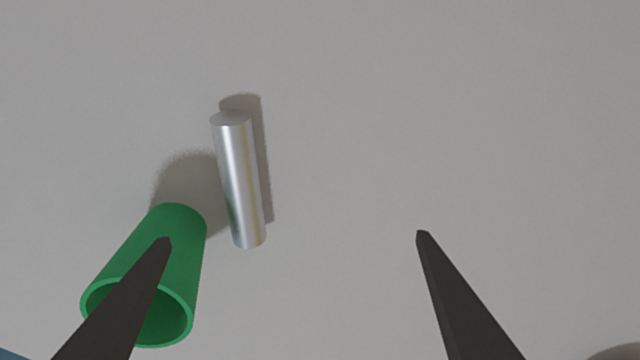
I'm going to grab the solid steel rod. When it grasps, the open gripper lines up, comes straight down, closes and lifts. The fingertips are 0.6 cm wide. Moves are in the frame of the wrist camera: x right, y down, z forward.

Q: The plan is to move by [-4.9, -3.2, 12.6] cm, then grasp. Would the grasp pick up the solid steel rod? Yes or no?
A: No
